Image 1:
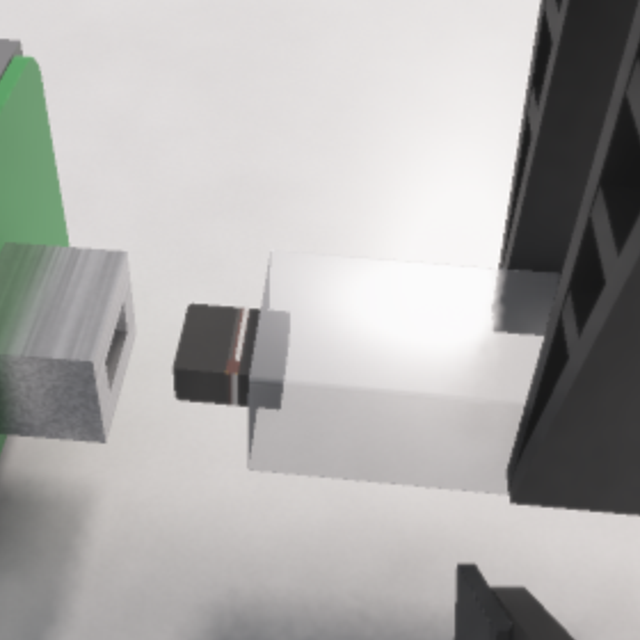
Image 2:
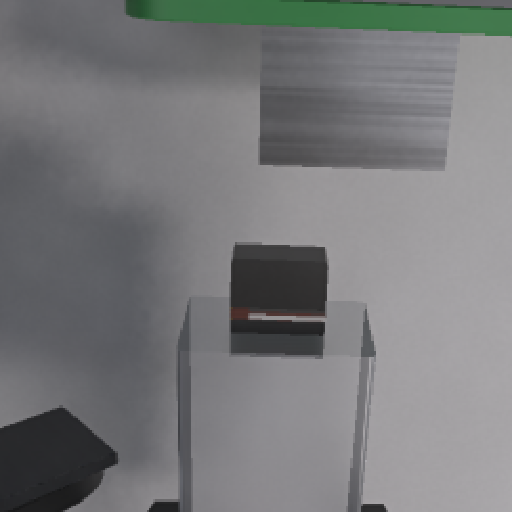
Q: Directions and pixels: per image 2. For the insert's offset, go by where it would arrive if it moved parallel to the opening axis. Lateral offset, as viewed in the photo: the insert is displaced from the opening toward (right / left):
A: Left

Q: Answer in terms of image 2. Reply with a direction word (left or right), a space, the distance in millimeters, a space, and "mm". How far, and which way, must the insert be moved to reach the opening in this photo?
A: right 7 mm

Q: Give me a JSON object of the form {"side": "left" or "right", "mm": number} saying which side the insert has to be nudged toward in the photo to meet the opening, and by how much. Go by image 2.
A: {"side": "right", "mm": 7}

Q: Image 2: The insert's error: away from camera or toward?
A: Toward the camera.
